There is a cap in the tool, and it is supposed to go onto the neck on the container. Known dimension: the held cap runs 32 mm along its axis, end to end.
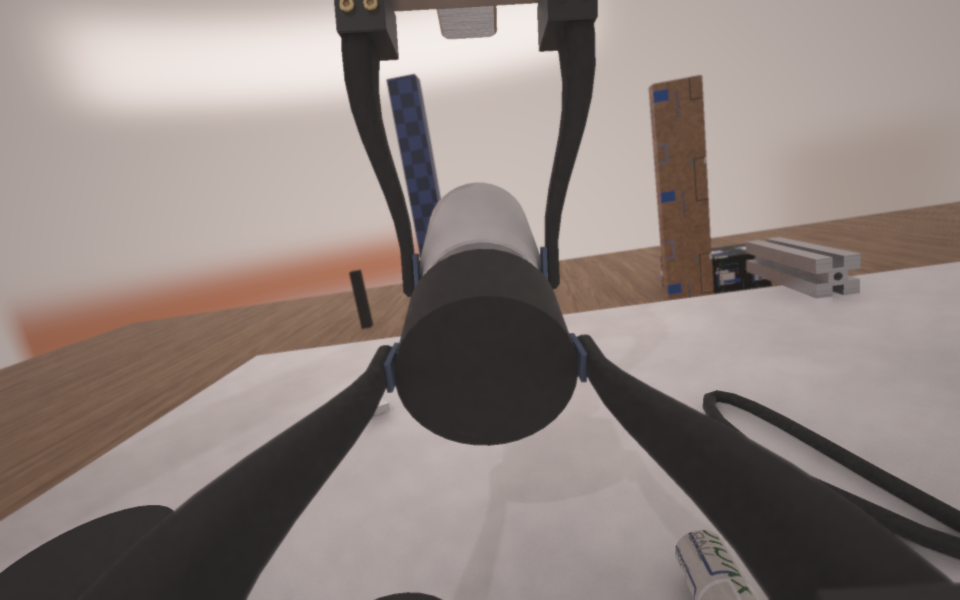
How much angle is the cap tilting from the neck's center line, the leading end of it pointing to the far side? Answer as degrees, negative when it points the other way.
0
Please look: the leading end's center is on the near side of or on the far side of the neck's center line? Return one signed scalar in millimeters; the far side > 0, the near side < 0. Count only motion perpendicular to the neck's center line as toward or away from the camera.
0.0
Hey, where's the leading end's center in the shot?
(483, 318)
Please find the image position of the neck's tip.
(482, 299)
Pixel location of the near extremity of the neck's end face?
(479, 242)
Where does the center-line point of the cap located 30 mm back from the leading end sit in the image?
(486, 373)
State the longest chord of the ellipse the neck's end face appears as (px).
120 px
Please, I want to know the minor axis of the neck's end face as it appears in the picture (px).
106 px
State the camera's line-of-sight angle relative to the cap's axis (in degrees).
30 degrees
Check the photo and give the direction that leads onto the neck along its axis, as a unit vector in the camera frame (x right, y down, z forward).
[-0.02, -0.46, 0.89]
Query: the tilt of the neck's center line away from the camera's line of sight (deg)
28 degrees
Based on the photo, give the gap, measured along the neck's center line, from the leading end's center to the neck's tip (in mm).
13.5 mm
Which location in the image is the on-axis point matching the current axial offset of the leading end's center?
(483, 318)
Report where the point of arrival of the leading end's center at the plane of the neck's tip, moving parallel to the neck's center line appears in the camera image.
(482, 299)
